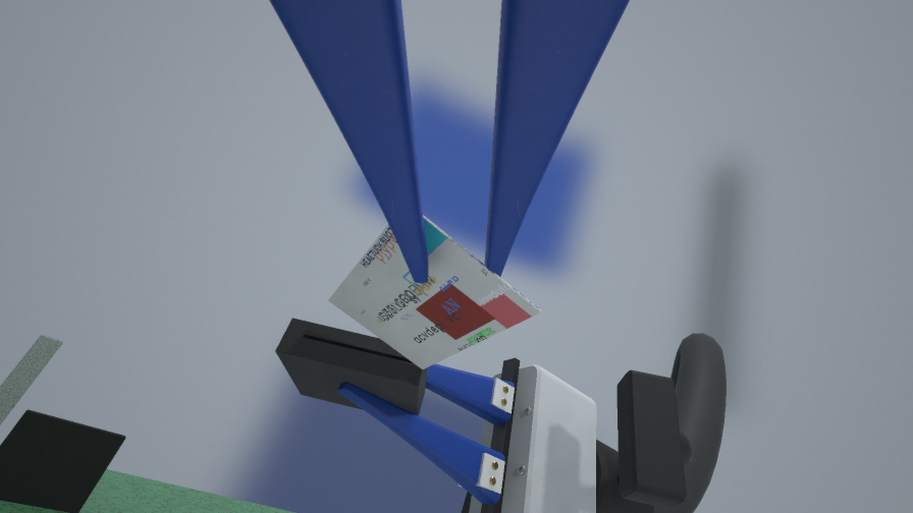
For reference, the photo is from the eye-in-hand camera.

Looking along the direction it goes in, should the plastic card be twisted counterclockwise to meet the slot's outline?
Yes.

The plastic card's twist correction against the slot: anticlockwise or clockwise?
The twist correction is anticlockwise.

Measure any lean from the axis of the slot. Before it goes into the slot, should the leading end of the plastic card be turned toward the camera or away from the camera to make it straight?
toward

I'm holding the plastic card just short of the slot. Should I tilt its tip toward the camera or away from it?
Toward the camera.

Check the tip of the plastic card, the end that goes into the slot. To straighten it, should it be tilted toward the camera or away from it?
Toward the camera

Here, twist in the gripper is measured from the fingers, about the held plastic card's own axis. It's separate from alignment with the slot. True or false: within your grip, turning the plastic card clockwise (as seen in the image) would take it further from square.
True

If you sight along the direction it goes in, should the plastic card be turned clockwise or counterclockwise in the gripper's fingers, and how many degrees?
Counterclockwise, 29 degrees

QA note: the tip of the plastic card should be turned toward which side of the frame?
Right

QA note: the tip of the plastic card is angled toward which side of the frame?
Left

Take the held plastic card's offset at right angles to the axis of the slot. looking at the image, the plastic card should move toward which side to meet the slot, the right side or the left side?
the left side

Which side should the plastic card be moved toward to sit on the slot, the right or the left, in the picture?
left

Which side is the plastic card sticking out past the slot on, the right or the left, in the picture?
right
